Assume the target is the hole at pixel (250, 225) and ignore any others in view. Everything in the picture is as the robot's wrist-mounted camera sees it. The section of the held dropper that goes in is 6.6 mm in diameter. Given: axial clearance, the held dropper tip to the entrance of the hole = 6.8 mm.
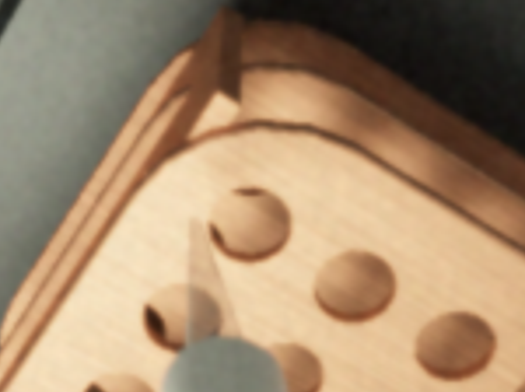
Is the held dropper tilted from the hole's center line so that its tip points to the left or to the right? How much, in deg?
6 degrees left

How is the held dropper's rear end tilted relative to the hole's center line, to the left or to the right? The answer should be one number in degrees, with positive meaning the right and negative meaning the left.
6

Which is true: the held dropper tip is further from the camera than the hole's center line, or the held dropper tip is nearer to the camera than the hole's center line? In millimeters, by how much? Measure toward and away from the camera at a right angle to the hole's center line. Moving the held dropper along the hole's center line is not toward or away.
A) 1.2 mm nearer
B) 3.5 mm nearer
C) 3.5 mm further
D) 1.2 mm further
B

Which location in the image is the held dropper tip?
x=194, y=222

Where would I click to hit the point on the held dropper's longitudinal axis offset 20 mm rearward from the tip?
x=209, y=312

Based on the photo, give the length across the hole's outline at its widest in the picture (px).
85

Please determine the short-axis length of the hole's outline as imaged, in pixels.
77

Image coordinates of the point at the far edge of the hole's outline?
x=248, y=263

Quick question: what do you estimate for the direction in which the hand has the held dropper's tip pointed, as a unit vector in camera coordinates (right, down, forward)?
[-0.05, -0.55, 0.83]

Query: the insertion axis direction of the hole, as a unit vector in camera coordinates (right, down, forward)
[0.05, -0.56, 0.83]

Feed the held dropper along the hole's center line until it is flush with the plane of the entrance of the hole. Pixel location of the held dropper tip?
x=196, y=195
